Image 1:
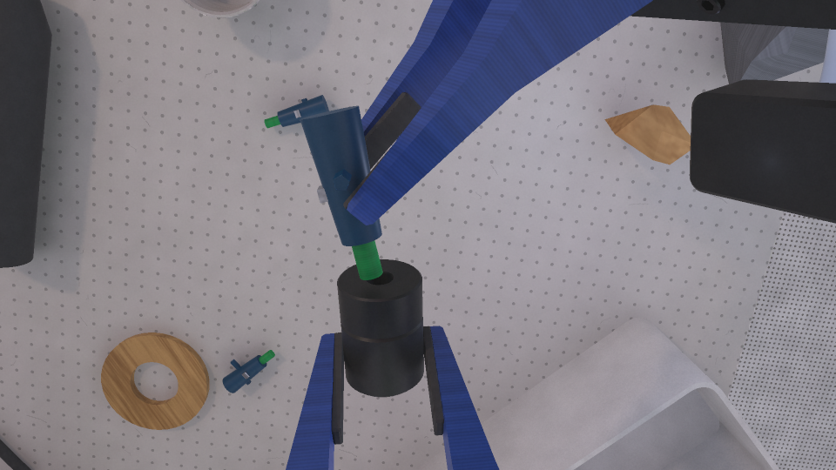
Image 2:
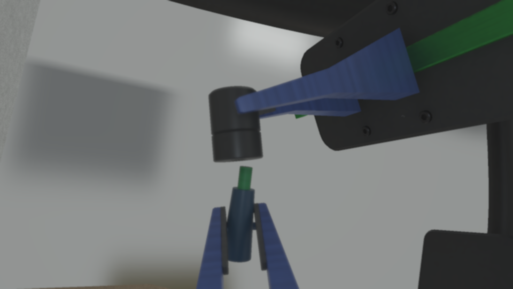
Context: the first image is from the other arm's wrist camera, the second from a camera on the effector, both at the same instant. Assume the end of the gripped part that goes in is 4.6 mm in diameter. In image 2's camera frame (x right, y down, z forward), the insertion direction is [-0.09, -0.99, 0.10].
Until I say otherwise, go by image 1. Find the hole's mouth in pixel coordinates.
(379, 277)
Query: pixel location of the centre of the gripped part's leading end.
(371, 275)
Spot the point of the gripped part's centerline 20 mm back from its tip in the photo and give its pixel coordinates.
(346, 176)
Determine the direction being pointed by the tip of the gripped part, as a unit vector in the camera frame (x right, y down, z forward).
[0.21, 0.93, 0.29]
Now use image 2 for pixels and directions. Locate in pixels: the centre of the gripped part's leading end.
(246, 166)
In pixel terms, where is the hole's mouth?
(238, 160)
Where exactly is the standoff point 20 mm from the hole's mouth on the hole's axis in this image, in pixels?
(243, 218)
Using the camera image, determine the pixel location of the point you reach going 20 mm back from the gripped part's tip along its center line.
(239, 223)
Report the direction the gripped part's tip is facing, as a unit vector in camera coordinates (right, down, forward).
[0.11, -0.99, 0.00]
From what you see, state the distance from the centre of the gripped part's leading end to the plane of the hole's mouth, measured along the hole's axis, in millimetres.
2.4
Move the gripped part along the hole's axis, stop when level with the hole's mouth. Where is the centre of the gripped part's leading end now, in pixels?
(245, 159)
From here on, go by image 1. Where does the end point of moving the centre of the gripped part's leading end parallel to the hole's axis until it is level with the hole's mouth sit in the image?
(372, 286)
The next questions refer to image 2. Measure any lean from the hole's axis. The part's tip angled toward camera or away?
toward
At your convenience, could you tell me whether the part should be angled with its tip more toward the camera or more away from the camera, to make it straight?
Away
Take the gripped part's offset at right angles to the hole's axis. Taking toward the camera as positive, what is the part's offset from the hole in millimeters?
-2.6 mm
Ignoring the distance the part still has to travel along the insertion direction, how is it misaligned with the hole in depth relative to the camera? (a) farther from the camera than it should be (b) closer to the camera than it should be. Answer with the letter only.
a
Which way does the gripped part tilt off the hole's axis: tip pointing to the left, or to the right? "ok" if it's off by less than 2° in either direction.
right
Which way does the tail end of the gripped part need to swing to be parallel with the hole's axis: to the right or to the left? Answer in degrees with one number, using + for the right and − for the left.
11
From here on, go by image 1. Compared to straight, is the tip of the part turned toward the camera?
Yes
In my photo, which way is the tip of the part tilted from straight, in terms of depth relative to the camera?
Toward the camera
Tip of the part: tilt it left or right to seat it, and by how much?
Left by 10°
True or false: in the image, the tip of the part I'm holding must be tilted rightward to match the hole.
False
